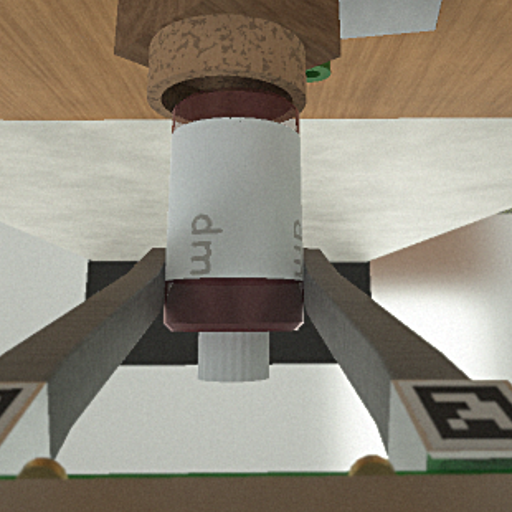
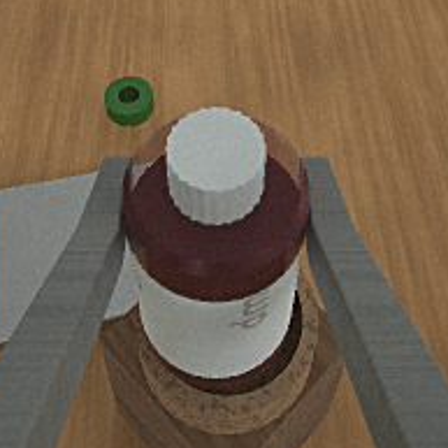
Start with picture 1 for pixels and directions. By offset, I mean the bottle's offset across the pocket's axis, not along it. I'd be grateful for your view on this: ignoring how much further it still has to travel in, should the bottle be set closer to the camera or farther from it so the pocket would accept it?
farther
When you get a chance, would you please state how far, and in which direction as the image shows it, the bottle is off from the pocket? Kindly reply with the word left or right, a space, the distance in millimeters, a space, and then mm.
right 2.8 mm
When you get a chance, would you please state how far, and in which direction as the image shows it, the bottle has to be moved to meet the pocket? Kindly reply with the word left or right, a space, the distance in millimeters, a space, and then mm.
left 2.8 mm
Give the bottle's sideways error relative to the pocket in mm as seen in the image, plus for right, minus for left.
+2.8 mm
